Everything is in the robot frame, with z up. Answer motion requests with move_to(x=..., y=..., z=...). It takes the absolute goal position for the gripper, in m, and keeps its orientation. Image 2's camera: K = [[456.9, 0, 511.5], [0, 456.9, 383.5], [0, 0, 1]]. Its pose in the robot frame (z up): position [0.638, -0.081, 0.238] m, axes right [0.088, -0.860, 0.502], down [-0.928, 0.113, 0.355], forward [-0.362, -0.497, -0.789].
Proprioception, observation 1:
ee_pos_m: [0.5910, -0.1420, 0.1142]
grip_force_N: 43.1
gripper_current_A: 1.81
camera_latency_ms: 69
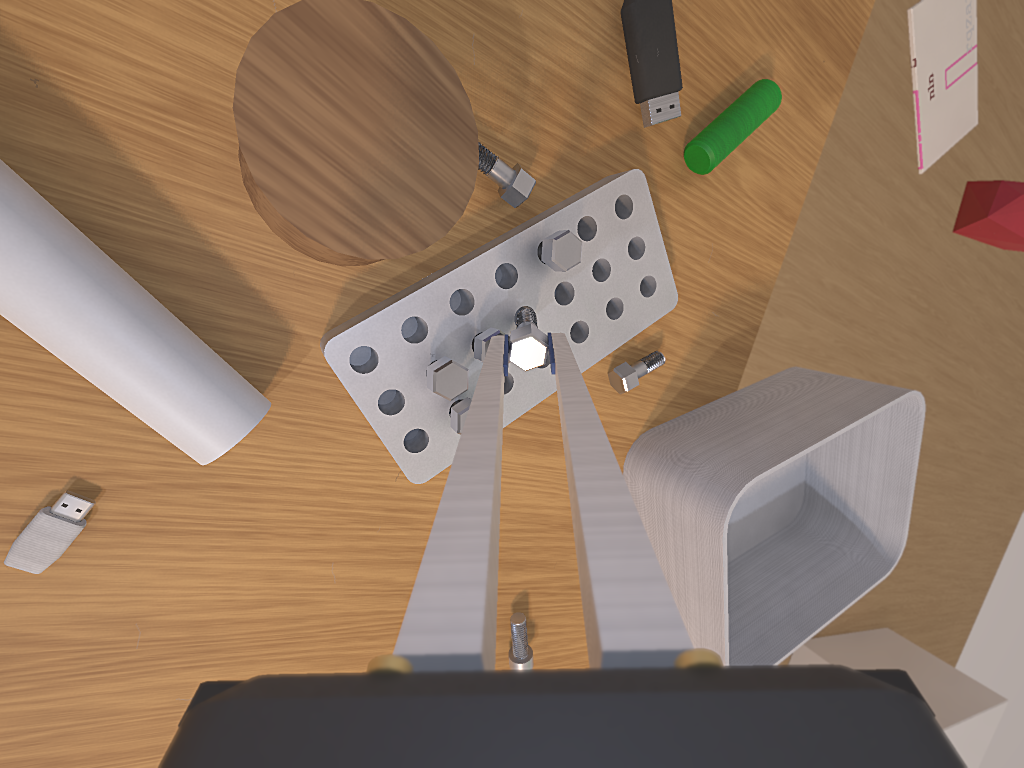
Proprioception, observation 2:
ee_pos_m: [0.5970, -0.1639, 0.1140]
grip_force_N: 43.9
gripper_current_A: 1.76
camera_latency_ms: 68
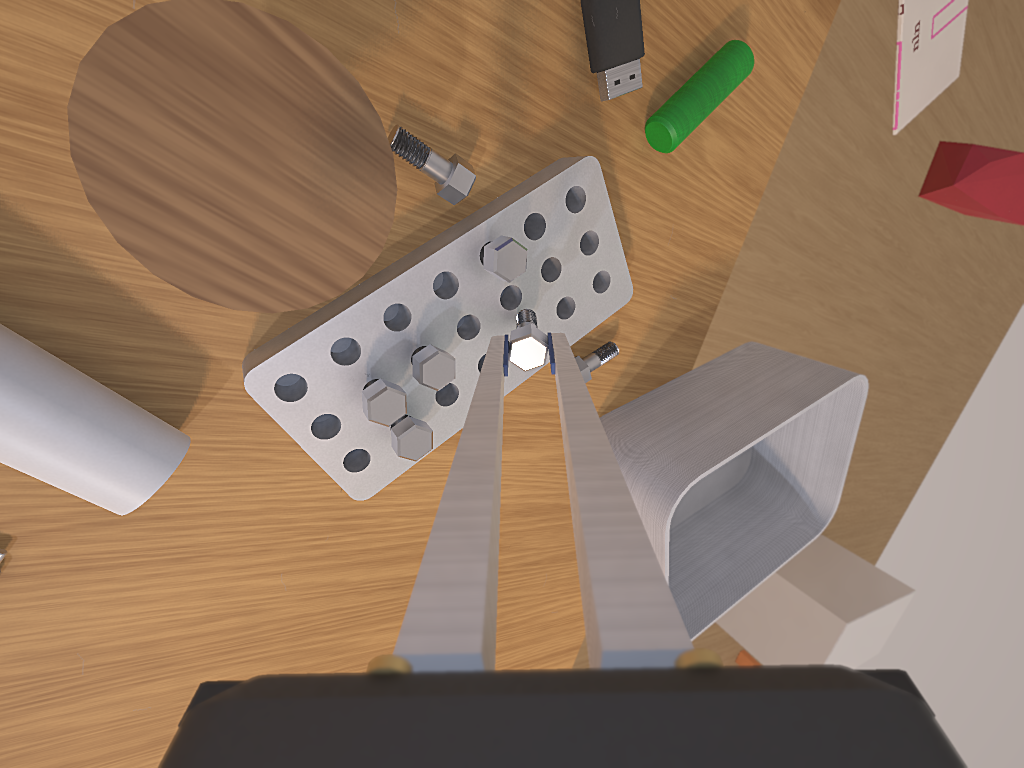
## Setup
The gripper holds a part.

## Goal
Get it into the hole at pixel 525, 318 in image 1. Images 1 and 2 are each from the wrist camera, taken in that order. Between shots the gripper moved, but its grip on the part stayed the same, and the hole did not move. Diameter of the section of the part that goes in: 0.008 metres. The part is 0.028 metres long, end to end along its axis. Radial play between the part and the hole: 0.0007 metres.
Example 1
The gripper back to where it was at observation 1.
move_to(x=0.5910, y=-0.1420, z=0.1142)
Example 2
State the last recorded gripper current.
1.76 A
